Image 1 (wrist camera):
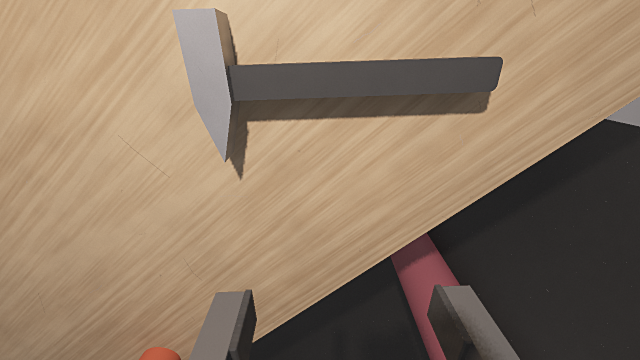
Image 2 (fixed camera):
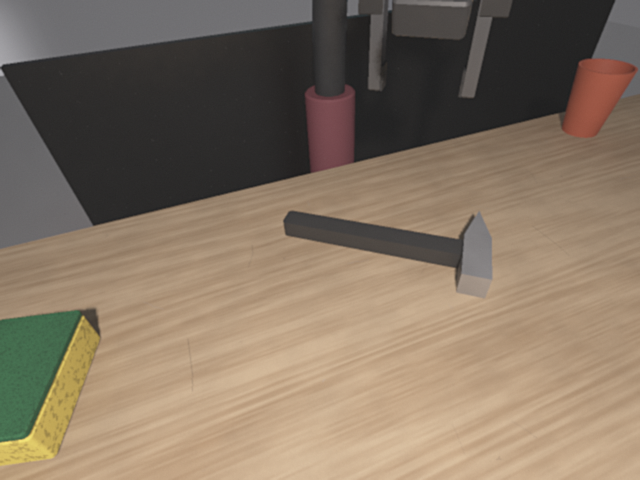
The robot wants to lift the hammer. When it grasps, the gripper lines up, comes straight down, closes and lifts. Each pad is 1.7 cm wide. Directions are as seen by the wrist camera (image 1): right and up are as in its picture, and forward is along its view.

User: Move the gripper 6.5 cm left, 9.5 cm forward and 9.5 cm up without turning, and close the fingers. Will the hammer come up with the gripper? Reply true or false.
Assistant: true

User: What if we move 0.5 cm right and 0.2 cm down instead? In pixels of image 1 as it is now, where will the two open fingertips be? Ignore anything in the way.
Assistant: (268, 310) and (443, 305)

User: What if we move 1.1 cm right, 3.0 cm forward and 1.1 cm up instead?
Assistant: (292, 254) and (427, 251)
